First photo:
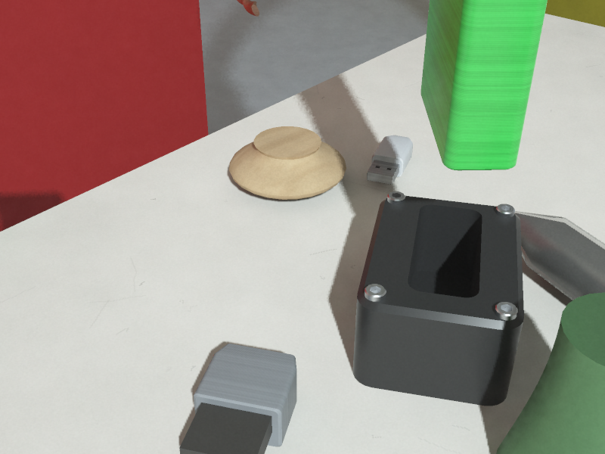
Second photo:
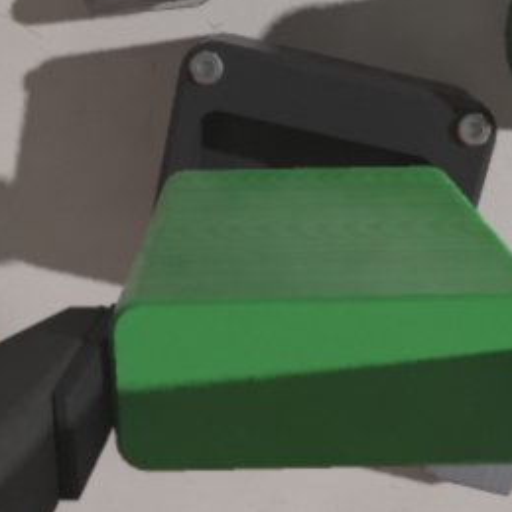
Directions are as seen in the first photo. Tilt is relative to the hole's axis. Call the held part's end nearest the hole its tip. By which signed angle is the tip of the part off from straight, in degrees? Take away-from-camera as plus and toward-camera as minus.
+3°
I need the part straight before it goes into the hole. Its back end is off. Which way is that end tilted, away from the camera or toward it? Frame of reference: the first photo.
Toward the camera.
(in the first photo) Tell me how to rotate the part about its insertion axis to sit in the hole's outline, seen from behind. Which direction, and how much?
Clockwise, 13 degrees
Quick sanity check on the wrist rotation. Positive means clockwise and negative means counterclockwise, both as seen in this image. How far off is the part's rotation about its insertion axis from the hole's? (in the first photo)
-13°
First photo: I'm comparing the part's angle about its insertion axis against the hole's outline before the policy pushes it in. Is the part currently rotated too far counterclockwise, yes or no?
Yes.
